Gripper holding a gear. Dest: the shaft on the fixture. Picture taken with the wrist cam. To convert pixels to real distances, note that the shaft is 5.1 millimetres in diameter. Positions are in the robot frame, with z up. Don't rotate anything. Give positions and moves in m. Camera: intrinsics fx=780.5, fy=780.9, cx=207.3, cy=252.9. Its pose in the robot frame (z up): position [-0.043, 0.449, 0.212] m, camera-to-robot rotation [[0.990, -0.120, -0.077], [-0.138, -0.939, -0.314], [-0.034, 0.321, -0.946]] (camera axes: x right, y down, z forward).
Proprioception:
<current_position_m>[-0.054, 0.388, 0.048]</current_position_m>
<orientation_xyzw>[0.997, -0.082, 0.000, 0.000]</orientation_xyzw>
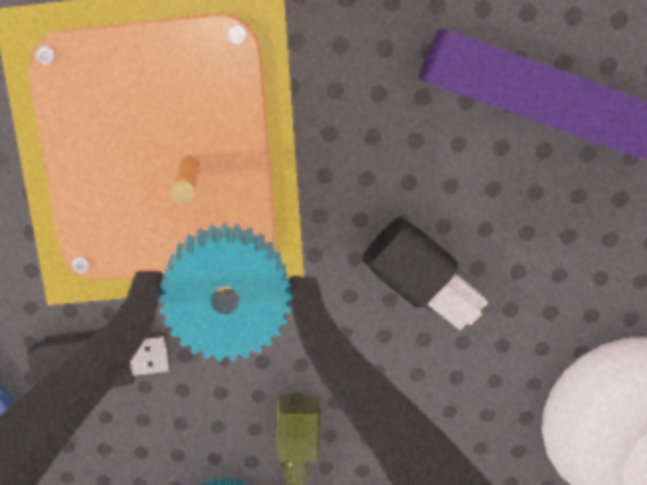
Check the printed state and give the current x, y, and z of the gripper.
[-0.054, 0.388, 0.048]
